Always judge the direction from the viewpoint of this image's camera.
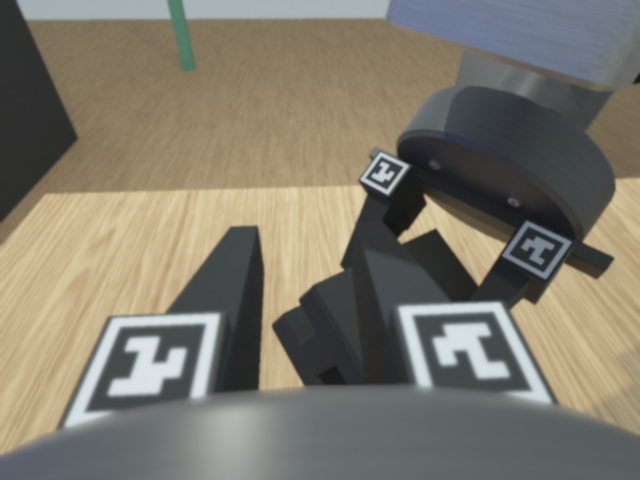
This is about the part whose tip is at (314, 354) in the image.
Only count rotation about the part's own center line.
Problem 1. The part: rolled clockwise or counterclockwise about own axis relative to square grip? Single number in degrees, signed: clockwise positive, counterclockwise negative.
27

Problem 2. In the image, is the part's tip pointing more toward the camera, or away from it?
toward

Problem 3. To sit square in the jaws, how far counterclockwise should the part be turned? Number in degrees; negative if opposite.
27
